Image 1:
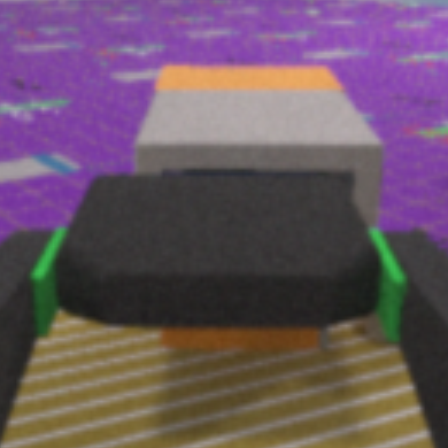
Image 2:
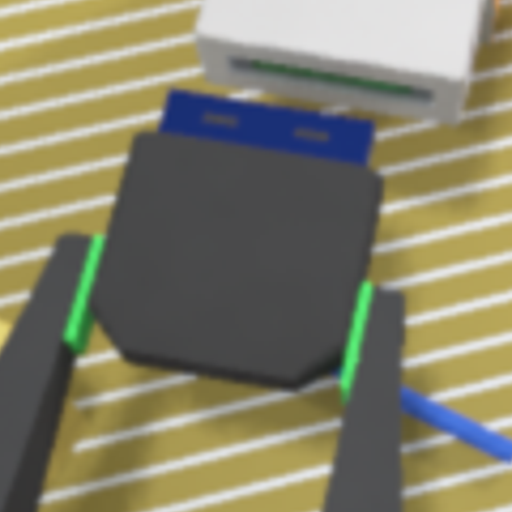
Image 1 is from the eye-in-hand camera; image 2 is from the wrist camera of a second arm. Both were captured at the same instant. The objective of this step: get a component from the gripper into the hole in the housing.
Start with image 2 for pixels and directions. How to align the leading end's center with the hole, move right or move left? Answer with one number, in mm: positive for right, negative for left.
7.4
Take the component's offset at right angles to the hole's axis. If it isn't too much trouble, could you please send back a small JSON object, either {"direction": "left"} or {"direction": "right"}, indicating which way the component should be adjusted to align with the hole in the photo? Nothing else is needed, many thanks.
{"direction": "right"}
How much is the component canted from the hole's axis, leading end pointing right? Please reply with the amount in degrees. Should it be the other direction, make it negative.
0
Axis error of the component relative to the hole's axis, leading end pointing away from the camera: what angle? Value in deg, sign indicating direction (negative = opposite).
0
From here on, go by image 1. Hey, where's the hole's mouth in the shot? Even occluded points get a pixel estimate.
[257, 185]
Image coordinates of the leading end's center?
[216, 188]
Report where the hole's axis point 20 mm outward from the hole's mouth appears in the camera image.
[263, 225]
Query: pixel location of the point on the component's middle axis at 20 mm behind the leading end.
[217, 229]
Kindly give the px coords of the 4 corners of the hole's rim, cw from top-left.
[161, 169], [355, 170], [353, 202], [162, 201]
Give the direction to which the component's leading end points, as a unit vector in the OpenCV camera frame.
[0.02, -0.34, 0.94]
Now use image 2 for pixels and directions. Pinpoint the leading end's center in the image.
[273, 111]
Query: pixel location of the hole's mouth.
[329, 81]
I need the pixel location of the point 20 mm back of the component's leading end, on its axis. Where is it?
[245, 225]
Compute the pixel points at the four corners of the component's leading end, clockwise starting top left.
[169, 86], [375, 120], [376, 136], [174, 103]
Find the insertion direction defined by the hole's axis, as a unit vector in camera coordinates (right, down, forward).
[0.18, -0.91, 0.36]
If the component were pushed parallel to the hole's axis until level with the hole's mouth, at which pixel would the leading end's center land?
[284, 67]
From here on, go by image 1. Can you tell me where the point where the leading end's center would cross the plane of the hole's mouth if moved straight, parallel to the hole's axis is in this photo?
[216, 174]
